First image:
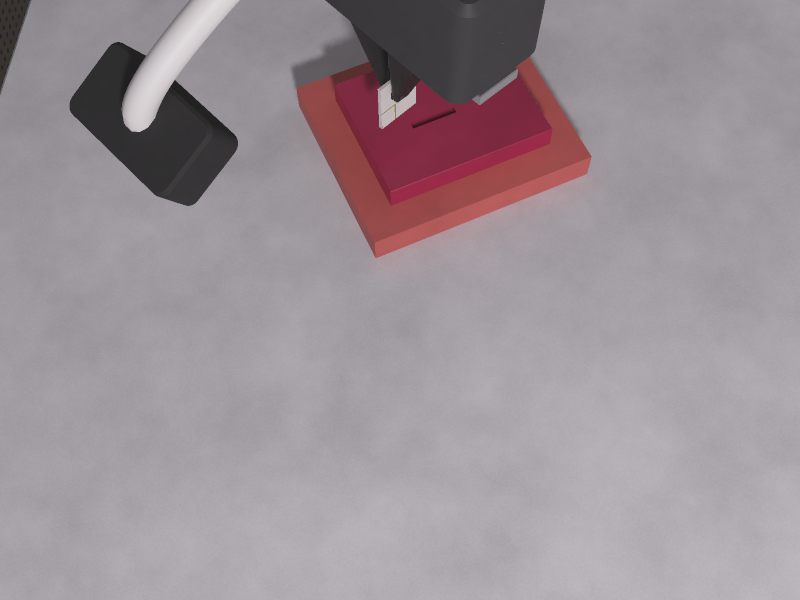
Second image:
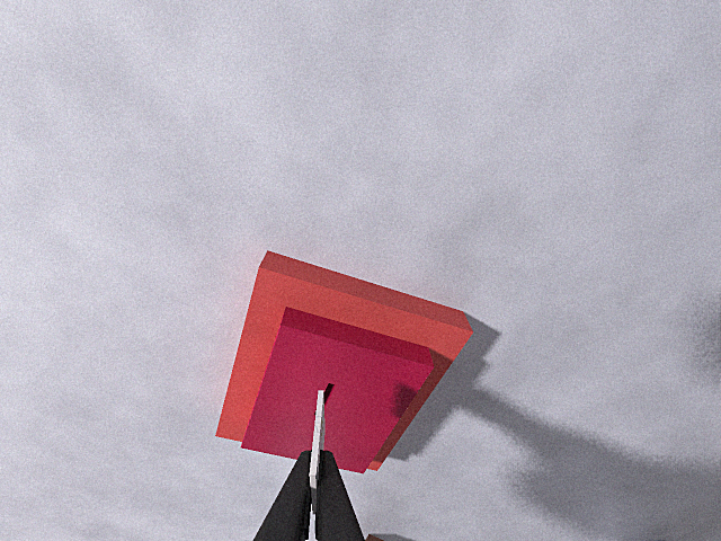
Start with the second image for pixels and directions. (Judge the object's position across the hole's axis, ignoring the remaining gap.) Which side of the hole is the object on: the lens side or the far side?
the lens side
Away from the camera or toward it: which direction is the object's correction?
Away from the camera.
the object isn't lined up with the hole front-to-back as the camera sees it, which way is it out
forward, toward the camera
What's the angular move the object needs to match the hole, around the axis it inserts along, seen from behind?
19.0 degrees clockwise
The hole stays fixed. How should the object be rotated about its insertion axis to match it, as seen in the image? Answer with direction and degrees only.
clockwise 19.0 degrees
